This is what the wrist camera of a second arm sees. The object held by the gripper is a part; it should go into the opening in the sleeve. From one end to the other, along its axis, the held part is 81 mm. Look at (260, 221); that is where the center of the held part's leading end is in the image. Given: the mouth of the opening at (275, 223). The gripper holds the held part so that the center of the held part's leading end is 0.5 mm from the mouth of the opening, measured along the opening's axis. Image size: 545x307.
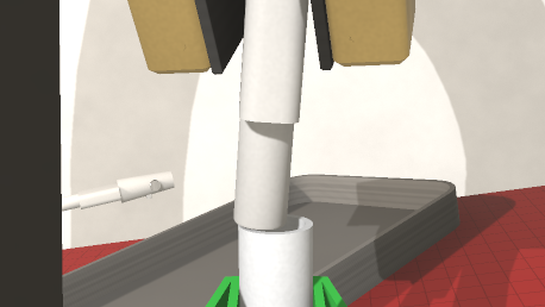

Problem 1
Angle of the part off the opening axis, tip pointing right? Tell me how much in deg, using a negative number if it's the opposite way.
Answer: -4
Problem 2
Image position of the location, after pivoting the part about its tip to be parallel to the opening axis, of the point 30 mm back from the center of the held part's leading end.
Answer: (258, 42)
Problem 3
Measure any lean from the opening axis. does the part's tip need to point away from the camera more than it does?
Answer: no
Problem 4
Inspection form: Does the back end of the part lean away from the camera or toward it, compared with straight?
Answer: The back end leans 3° toward the camera.
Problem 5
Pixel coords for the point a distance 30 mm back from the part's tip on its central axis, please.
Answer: (272, 43)
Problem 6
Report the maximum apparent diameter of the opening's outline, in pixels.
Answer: 60 px
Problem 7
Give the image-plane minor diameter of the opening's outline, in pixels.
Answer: 16 px
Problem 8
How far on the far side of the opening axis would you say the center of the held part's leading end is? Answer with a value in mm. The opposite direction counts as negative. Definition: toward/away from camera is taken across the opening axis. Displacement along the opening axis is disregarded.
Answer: -0.5
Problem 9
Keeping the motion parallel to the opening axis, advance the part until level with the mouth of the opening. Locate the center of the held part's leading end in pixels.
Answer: (260, 224)
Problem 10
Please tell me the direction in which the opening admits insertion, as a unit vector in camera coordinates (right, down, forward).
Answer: [0.01, 0.99, 0.15]
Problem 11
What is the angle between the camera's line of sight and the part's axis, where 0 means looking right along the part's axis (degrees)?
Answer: 72°
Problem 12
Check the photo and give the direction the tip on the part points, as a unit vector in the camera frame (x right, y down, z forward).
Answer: [-0.07, 0.98, 0.19]
